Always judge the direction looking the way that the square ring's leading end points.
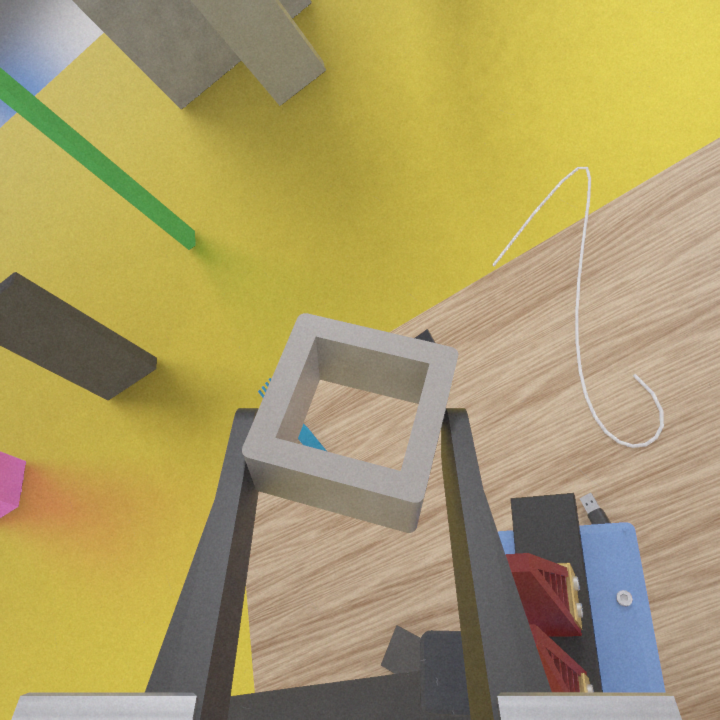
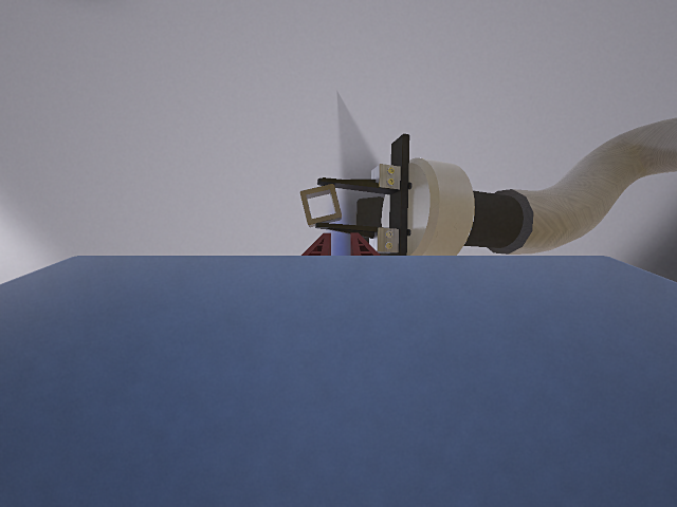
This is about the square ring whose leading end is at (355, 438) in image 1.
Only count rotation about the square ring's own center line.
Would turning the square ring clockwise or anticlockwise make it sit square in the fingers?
Anticlockwise

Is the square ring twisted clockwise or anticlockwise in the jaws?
Clockwise

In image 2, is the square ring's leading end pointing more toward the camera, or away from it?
Toward
